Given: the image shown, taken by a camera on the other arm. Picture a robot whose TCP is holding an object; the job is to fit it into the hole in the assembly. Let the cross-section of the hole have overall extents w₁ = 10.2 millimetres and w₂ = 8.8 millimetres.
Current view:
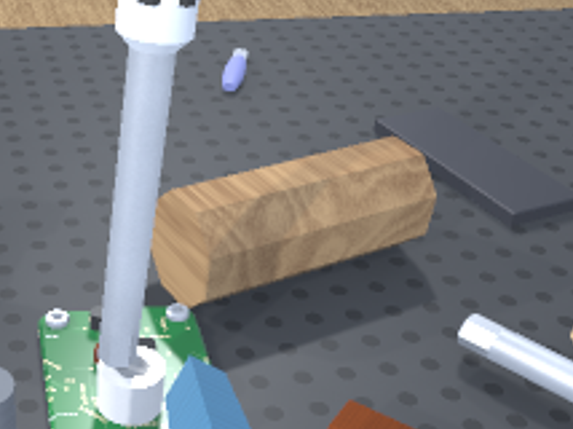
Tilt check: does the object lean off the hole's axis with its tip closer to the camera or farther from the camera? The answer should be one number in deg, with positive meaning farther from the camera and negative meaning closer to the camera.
-5

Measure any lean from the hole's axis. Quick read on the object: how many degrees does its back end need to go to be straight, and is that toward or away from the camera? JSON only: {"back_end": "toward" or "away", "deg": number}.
{"back_end": "toward", "deg": 5}

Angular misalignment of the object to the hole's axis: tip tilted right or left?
left

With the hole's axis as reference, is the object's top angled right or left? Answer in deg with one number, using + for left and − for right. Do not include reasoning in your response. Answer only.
-3
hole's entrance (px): (131, 366)
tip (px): (116, 359)
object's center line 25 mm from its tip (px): (126, 273)
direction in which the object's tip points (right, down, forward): [-0.09, 0.80, 0.59]
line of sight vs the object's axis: 55°
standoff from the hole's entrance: 2 mm
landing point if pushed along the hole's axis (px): (116, 366)
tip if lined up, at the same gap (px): (132, 359)
